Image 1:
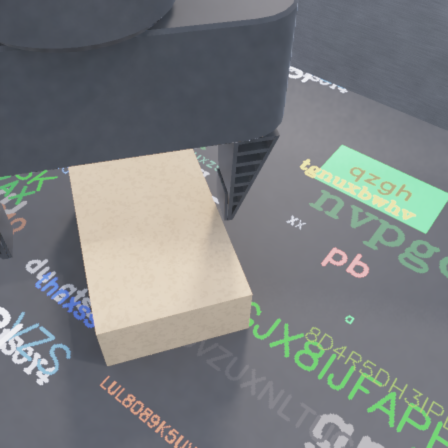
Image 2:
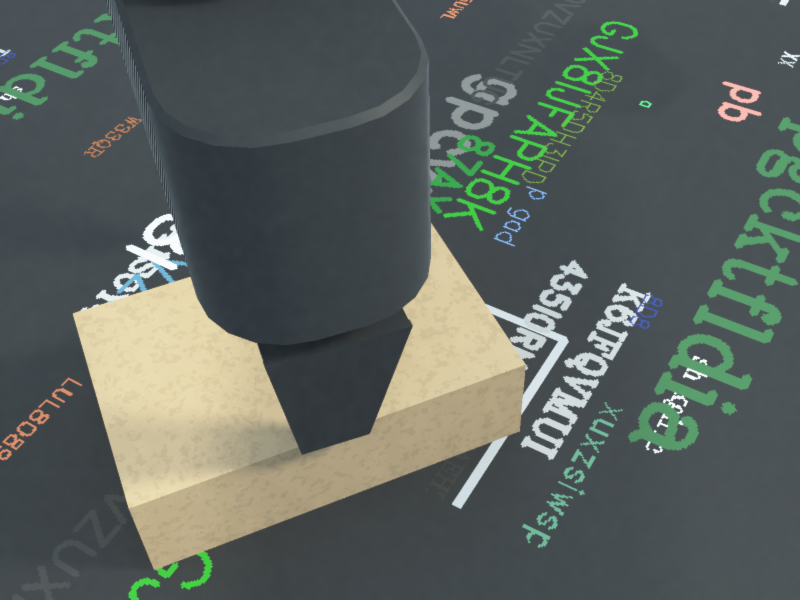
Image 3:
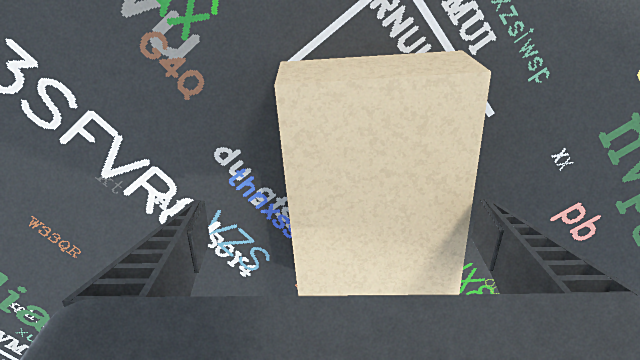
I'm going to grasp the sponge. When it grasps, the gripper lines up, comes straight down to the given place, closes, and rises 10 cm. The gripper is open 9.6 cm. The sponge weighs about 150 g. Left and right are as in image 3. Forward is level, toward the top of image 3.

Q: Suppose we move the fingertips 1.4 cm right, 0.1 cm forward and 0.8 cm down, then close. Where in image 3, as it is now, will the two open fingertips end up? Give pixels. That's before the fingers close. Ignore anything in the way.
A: (248, 205) and (503, 204)

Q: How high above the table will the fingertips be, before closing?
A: 2.3 cm

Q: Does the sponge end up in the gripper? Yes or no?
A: Yes
